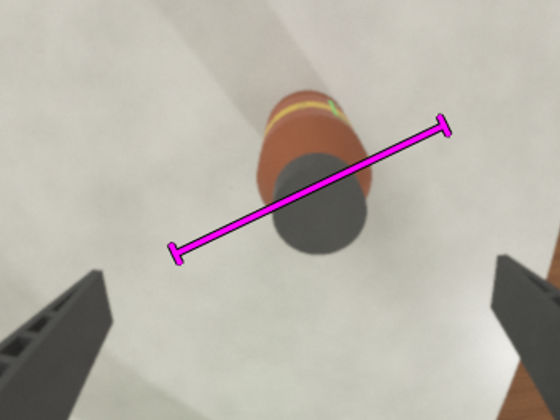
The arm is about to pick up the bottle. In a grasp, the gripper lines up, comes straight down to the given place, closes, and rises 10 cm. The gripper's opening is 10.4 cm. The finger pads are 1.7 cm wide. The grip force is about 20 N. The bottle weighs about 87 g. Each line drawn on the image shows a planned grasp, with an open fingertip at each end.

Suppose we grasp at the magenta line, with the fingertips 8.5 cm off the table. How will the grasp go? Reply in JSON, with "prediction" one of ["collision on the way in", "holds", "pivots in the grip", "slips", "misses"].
{"prediction": "holds"}
